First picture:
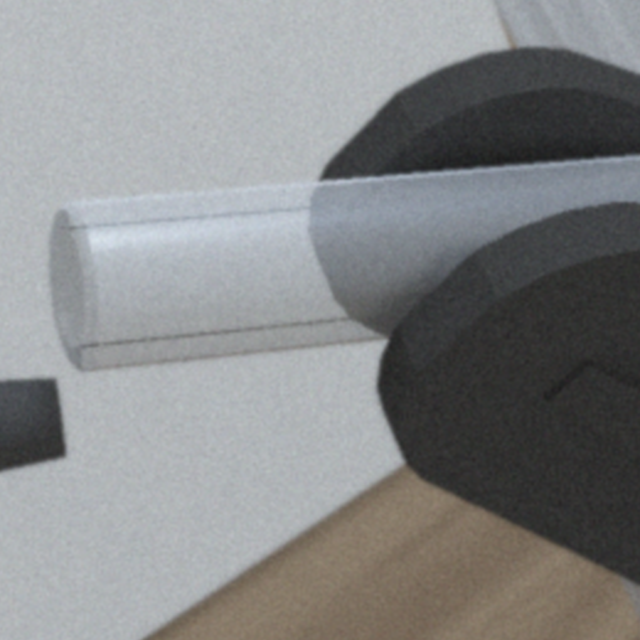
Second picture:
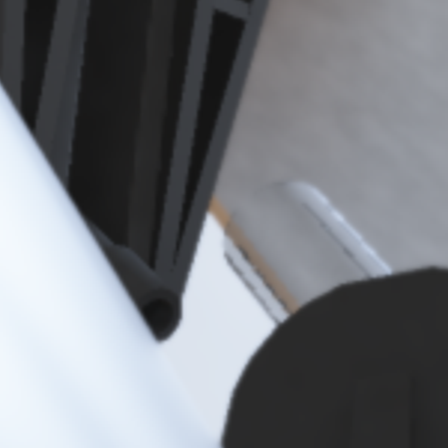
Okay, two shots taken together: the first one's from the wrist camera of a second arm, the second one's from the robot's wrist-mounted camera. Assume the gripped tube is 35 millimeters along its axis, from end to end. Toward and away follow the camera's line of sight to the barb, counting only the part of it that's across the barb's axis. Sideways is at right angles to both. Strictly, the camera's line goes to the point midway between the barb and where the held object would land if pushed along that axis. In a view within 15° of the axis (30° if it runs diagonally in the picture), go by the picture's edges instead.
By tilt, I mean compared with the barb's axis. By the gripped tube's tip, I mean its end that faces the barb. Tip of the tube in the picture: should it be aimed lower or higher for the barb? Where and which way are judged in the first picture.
lower

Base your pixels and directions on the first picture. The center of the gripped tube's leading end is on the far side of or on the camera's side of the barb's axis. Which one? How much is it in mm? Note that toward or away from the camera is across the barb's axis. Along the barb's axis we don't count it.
Camera's side, 7.9 mm

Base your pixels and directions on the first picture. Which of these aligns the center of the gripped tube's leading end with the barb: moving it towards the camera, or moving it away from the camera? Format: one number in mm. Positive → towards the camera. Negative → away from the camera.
-7.9

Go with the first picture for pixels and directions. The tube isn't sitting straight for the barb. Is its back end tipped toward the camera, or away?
Away
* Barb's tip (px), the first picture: (61, 417)
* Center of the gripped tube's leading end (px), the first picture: (68, 288)
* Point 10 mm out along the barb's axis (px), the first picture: (254, 391)
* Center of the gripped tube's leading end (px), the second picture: (274, 229)
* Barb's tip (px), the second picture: (155, 317)
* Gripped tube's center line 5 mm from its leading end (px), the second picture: (306, 267)
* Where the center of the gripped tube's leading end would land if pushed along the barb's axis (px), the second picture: (267, 225)
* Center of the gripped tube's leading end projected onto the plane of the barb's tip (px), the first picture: (49, 290)
